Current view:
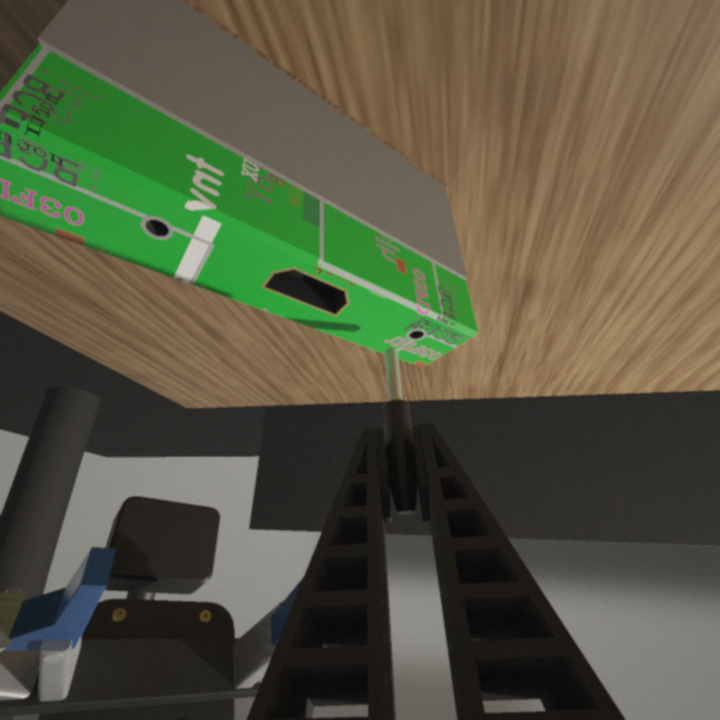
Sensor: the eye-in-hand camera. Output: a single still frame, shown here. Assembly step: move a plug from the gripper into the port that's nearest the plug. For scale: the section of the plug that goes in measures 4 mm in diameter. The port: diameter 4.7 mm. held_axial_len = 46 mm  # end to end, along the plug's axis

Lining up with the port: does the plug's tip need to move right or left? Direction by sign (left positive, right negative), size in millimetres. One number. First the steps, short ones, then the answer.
Tip at (390, 350), port at (416, 334)
Gap along the axis ≈ 6.9 mm
Pushed straight in, it lands at (388, 331)
Its miss has a component of 27.4 px left
Scale that way ≈ 3.23 px/mm
Offset = 27.4 / 3.23 = 8.5 mm
Answer: -8.5
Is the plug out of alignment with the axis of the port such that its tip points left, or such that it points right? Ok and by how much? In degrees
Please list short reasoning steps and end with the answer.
Tip at (390, 350)
30 mm back along its center line: (399, 447)
If it were straight, that would be at (400, 446)
The difference has a component of 0.3 px left
At about 3.83 px/mm, that's 0.3 / 3.83 = 0.1 mm
Its tail end leans asin(0.1 / 30) = 0° that way
Answer: 0 degrees
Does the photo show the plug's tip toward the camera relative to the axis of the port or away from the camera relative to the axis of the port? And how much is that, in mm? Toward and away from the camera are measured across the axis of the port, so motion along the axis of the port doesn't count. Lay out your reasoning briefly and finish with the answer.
Tip at (390, 350), port at (416, 334)
Gap along the axis ≈ 6.9 mm
Pushed straight in, it lands at (388, 331)
Its miss has a component of 7.2 px toward the camera
Scale that way ≈ 1.82 px/mm
Offset = 7.2 / 1.82 = 4.0 mm
Answer: 4.0 mm toward
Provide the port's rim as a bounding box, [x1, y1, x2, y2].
[409, 330, 423, 338]
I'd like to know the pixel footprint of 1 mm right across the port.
3.2
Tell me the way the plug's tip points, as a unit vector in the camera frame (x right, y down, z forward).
[-0.04, -0.86, 0.51]
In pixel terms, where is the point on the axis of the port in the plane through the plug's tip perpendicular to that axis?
(419, 353)
